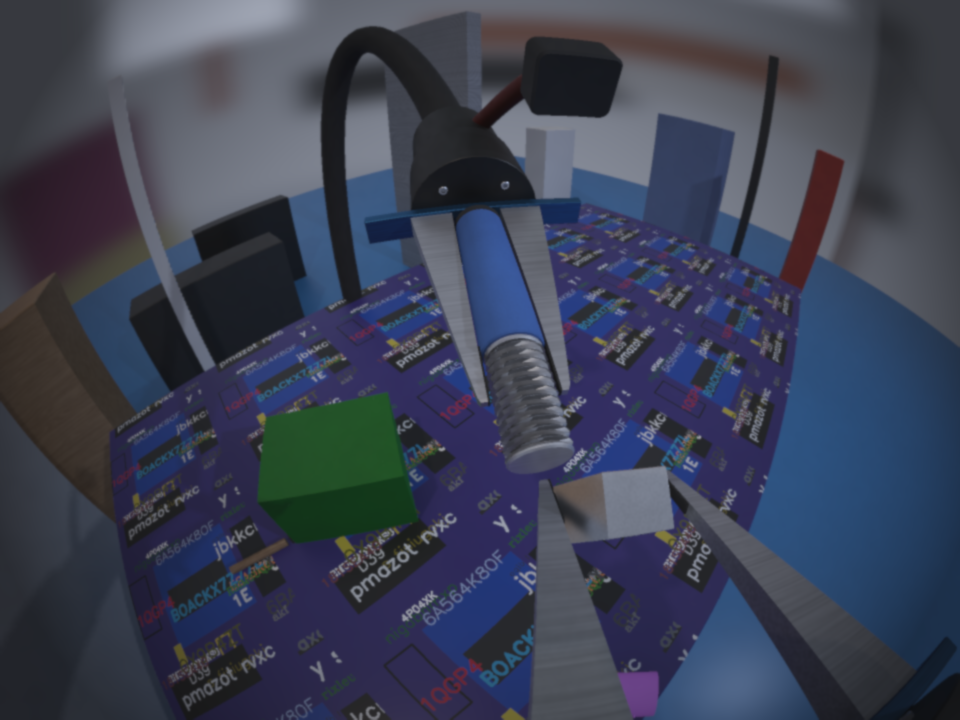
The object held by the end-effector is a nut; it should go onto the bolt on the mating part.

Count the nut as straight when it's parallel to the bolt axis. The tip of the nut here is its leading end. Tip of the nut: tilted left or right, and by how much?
Right by 10°

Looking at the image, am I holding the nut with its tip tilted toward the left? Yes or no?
No

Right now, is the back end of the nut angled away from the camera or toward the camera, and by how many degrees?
Away from the camera, 5 degrees

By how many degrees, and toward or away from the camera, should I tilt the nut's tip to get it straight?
5 degrees, away from the camera.

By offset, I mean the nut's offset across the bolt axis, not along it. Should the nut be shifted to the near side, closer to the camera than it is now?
Yes

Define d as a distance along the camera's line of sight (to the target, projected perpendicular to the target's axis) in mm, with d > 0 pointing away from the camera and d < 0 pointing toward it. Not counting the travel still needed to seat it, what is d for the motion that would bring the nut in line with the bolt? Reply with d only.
-17.2

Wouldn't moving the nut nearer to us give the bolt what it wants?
Yes

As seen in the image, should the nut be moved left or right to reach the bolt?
Left

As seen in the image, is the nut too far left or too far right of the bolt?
Too far right

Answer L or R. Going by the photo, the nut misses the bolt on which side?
R
